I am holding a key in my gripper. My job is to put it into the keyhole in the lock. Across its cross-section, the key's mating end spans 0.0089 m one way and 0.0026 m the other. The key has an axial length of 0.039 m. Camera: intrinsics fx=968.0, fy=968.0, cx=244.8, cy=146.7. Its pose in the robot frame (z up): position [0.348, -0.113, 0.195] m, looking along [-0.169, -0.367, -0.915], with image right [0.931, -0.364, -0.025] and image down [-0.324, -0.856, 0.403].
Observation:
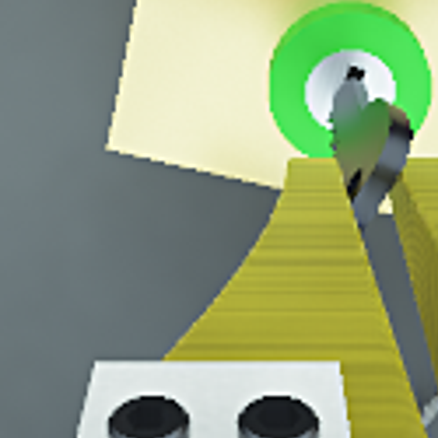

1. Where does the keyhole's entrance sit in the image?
(350, 92)
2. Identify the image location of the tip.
(342, 96)
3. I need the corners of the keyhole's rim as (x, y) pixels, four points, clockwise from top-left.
(349, 65), (366, 69), (350, 118), (334, 115)
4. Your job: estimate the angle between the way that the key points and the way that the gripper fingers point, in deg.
1.7 degrees
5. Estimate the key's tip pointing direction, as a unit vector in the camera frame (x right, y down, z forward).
[0.01, -0.40, 0.92]
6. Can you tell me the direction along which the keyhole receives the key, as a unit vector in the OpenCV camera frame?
[0.03, -0.40, 0.91]
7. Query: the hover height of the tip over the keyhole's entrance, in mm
0.2 mm
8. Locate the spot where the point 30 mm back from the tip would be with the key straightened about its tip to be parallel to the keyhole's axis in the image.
(357, 171)
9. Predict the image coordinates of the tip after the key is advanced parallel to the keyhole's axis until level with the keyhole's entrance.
(342, 95)
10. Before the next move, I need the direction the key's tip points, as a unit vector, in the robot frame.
[-0.02, 0.00, -1.00]
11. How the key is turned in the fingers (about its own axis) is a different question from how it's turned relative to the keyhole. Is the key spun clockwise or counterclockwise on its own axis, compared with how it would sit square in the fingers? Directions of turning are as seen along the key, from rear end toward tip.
clockwise
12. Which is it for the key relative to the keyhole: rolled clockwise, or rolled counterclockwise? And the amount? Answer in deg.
clockwise, 15.3 degrees
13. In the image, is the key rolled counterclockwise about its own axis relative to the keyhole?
no
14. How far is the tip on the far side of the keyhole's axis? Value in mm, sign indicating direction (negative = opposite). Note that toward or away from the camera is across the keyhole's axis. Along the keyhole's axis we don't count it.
0.3
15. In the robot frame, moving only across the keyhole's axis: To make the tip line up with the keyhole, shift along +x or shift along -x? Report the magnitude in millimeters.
+x, 1.4 mm
